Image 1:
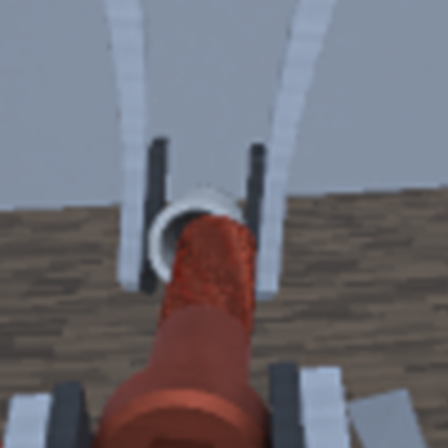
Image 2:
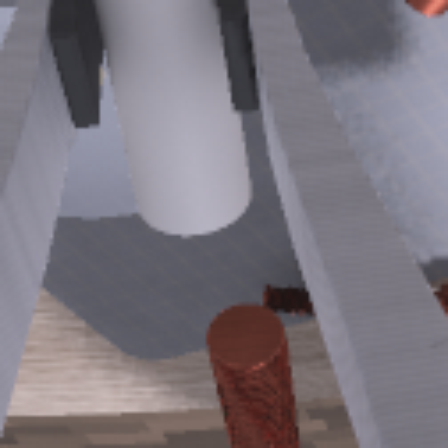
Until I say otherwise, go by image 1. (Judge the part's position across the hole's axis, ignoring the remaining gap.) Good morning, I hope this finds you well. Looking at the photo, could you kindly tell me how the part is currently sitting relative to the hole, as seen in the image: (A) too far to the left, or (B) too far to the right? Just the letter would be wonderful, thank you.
B
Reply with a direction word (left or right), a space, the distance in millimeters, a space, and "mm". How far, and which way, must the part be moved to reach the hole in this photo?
left 3 mm
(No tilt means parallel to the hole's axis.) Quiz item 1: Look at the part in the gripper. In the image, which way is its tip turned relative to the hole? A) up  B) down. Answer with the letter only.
A
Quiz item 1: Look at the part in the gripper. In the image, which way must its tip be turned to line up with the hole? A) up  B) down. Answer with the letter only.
B
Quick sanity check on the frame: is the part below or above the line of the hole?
Above
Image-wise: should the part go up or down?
Down
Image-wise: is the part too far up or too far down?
Too far up
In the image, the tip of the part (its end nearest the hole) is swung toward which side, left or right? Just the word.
right
